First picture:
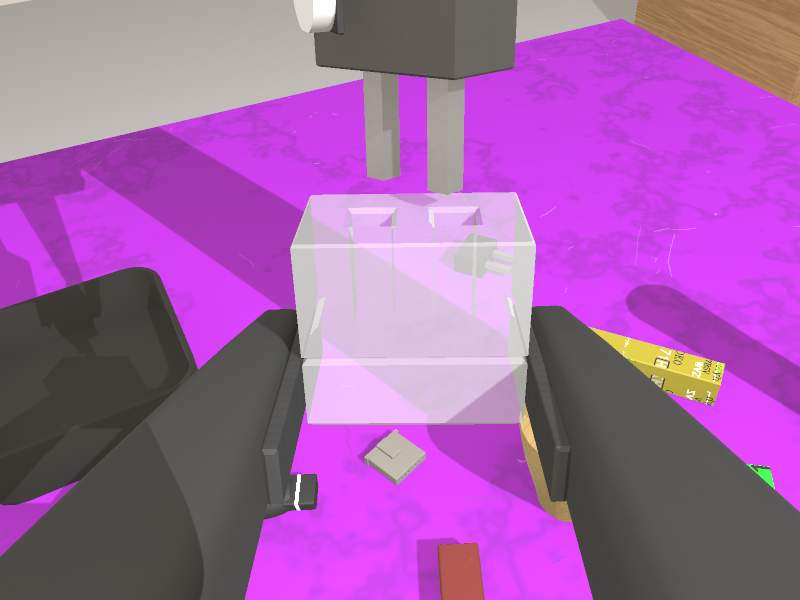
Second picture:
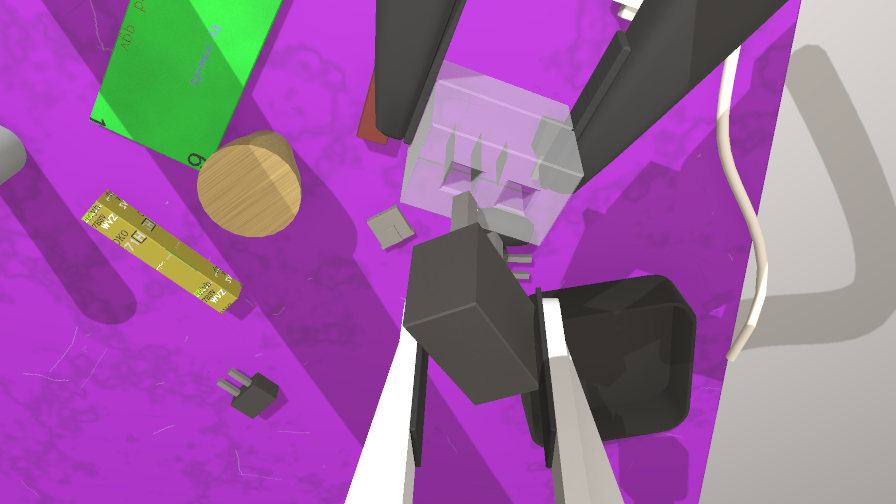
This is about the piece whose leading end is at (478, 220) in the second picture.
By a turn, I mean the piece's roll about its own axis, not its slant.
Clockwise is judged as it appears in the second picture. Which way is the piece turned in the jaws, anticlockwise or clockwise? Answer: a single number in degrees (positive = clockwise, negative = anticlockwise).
-26
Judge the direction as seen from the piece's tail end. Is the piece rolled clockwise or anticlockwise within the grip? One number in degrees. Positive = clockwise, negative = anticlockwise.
-26
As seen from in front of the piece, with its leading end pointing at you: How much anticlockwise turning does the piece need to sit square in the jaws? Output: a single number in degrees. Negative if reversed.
26
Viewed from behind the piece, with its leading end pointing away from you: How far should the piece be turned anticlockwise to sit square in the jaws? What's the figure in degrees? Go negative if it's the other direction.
-26
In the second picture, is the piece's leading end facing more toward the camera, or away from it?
away
